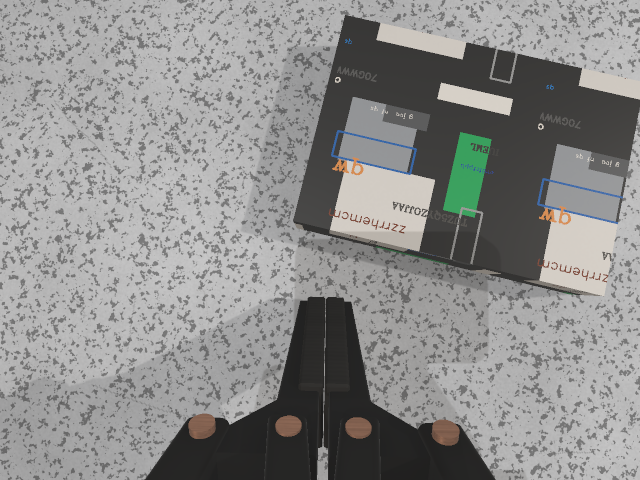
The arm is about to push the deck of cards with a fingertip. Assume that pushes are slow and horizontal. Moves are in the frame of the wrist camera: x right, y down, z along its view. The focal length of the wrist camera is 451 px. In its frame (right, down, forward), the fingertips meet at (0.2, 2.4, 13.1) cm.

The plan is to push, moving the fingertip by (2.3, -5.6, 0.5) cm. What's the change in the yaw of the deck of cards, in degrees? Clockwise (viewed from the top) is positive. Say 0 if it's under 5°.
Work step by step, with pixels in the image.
The push goes from (325, 322) to (401, 132).
In the image, it goes mostly up.
The center of mass is at (461, 159).
The push's line passes left of the center of mass.
Pushing up, left of the center of mass, turns it clockwise.
Answer: 32
